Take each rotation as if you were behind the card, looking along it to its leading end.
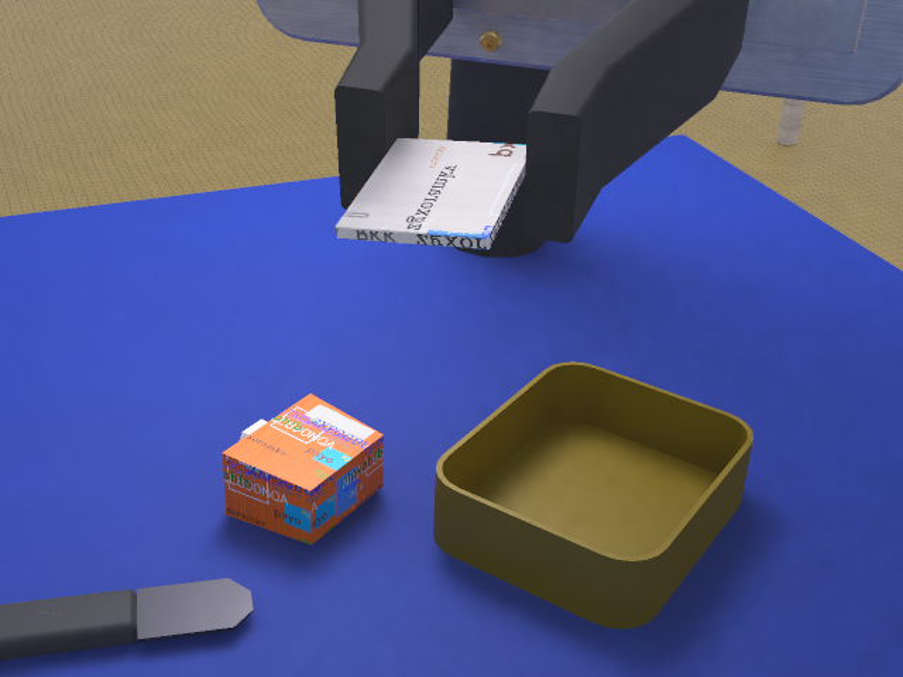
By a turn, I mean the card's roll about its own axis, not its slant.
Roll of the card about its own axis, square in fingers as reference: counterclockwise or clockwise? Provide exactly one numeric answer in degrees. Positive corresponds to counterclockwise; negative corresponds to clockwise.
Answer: -5
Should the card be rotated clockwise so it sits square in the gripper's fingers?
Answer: No
